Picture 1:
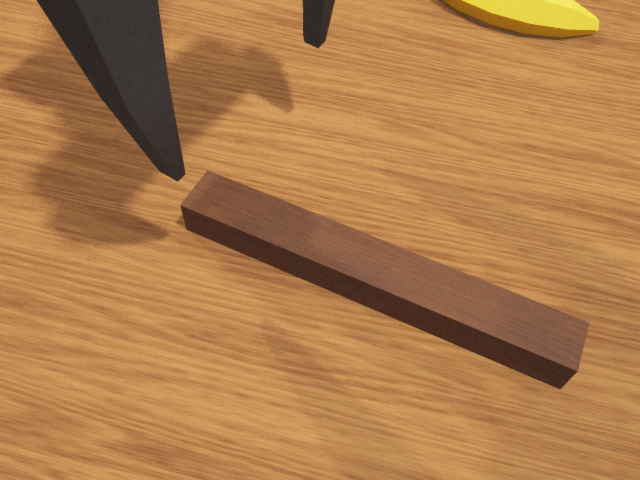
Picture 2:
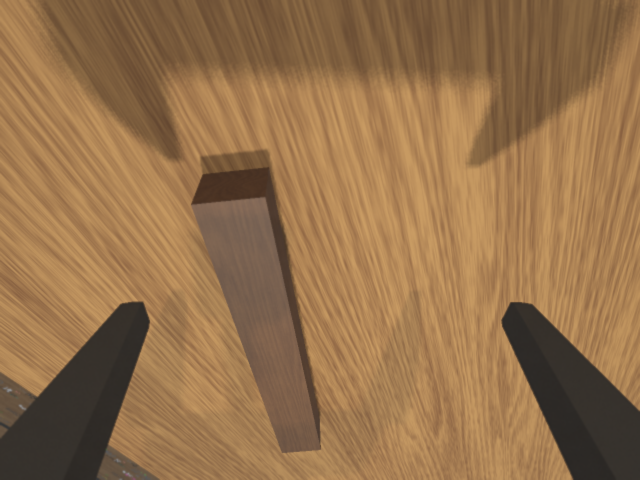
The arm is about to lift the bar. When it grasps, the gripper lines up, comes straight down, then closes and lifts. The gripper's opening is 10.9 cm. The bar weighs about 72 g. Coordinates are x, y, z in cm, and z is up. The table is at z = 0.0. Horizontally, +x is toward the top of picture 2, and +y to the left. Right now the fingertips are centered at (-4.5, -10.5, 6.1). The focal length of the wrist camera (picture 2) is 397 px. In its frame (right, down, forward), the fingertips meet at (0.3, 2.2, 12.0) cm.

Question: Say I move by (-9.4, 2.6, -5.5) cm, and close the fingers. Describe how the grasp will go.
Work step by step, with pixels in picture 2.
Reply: Open fingertips: (177, 348) and (373, 347)
Their height above the table: 0.6 cm
Way in: clear.
The fingers overlap it by 1.6 cm from their tips.
Width at the pads: 2.7 cm
Once gripped, the pads press on it about 5° from head-on.
Weight: about 72 g
Center of mass: (277, 348), 0.7 cm horizontally from the middle of where it's gripped
The pads can hold that.
Answer: It's held firmly, and lifts cleanly.
